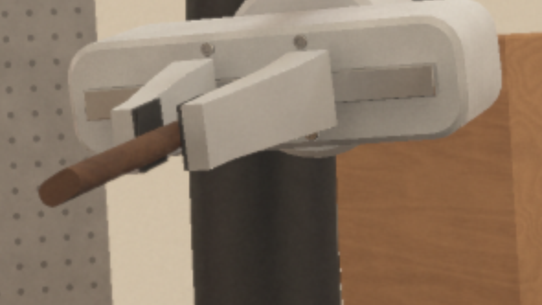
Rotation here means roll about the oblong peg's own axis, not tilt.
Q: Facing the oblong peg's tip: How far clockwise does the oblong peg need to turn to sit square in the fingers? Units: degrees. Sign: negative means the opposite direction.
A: 28

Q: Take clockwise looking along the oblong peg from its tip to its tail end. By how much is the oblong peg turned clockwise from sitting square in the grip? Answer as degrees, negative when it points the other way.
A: -28

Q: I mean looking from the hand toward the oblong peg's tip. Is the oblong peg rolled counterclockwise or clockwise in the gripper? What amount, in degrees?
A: clockwise, 28°

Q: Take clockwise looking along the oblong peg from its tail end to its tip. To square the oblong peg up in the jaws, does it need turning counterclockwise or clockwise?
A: counterclockwise
